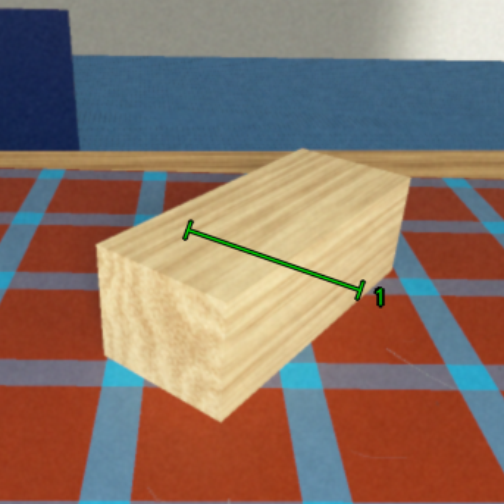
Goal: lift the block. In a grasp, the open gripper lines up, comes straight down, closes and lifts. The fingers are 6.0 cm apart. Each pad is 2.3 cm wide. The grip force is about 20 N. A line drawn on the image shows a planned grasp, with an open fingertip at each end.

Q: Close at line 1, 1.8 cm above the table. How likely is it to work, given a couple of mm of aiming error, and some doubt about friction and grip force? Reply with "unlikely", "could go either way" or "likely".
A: likely
